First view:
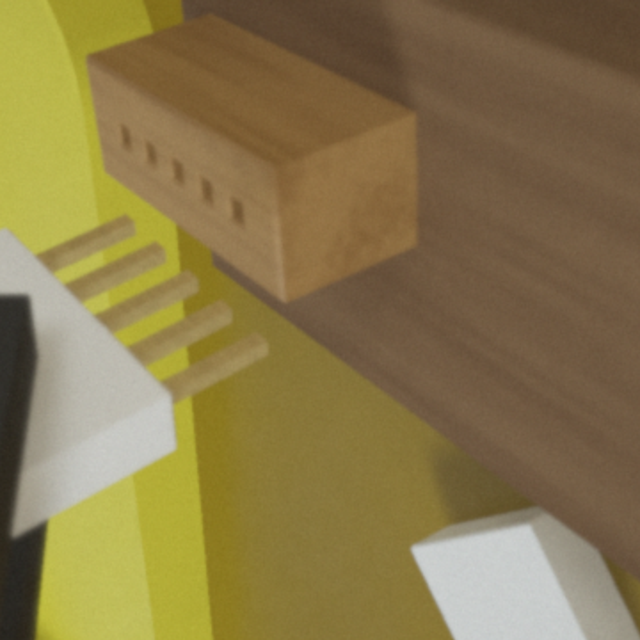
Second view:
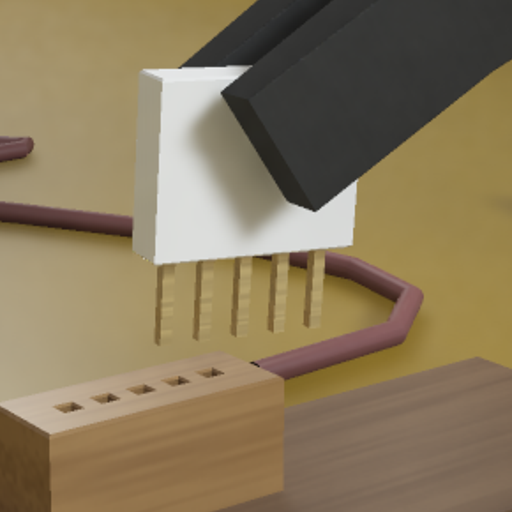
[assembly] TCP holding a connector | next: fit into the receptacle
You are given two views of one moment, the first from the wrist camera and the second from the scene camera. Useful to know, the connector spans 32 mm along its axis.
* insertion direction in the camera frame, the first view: [0.84, -0.40, 0.37]
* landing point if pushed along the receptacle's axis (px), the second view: (238, 379)
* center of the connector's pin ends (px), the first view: (193, 280)
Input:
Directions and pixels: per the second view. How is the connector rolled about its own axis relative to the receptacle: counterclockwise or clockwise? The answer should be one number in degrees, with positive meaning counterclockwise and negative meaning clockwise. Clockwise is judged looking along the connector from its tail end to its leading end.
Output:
-9
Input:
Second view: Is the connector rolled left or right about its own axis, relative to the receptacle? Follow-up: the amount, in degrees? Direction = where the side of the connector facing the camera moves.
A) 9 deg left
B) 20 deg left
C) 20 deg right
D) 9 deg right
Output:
A
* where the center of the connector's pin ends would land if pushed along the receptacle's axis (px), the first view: (247, 257)
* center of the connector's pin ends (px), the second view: (238, 334)
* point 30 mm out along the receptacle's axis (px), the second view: (137, 142)
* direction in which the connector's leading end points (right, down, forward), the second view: [-0.05, 0.95, 0.29]
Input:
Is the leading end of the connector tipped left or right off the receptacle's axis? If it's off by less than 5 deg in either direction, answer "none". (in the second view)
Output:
none
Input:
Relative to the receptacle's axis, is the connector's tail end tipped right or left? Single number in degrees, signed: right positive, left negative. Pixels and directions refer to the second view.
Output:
3
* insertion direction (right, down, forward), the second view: [0.00, 0.96, 0.28]
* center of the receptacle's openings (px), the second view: (140, 389)
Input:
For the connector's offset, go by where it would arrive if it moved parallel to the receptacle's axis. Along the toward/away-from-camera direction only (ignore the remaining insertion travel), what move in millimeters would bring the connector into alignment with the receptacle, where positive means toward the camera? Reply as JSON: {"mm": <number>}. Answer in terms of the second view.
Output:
{"mm": 3}
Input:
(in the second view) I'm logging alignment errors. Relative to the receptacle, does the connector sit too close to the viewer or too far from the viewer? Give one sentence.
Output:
It sits too far from the viewer.
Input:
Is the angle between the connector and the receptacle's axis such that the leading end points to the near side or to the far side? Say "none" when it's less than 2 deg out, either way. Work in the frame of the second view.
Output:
none
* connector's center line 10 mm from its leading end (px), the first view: (95, 328)
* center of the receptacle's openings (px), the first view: (176, 172)
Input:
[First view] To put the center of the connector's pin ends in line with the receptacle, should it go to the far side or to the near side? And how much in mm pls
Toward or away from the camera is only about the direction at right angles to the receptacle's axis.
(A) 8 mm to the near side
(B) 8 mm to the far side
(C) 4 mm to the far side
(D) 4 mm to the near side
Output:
B
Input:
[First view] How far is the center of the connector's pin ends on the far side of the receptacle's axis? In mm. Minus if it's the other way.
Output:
-8
